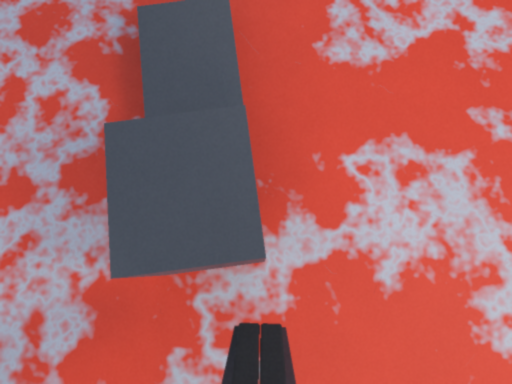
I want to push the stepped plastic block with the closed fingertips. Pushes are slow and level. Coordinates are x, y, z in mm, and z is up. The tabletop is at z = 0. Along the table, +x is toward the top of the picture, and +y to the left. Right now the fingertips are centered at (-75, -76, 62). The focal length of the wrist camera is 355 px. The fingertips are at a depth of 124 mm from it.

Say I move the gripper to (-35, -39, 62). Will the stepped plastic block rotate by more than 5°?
Yes.

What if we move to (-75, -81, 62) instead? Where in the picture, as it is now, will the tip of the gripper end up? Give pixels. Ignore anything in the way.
(273, 343)

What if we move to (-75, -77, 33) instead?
(263, 329)

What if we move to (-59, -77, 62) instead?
(264, 297)

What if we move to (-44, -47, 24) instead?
(200, 258)

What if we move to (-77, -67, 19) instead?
(241, 329)
